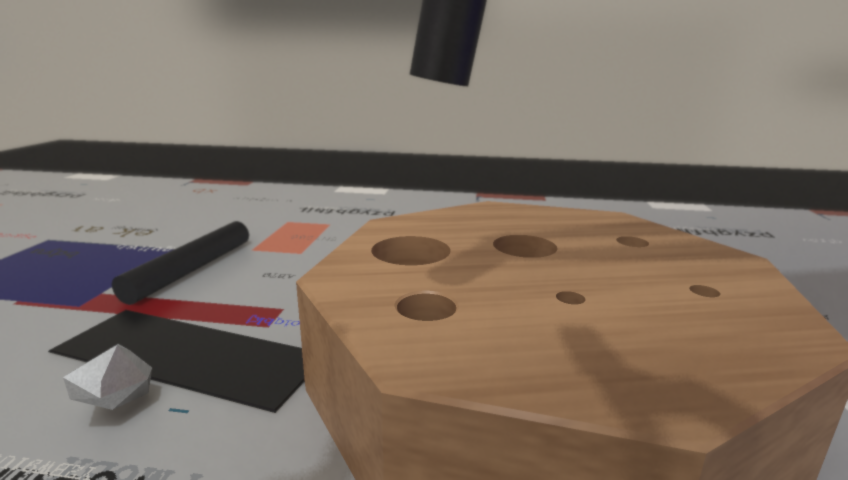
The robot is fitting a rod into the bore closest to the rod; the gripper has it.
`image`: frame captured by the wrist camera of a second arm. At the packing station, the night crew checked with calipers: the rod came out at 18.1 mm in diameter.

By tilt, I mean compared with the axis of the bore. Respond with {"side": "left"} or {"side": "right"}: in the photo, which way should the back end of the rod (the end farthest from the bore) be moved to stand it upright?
{"side": "left"}

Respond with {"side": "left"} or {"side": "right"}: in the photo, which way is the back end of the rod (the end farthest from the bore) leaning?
{"side": "right"}

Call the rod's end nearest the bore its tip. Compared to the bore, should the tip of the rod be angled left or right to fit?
Right.

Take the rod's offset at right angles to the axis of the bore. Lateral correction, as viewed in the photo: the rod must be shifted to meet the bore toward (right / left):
Left

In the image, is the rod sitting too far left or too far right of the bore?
Right

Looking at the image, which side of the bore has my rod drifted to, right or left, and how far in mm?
Right, 2.6 mm
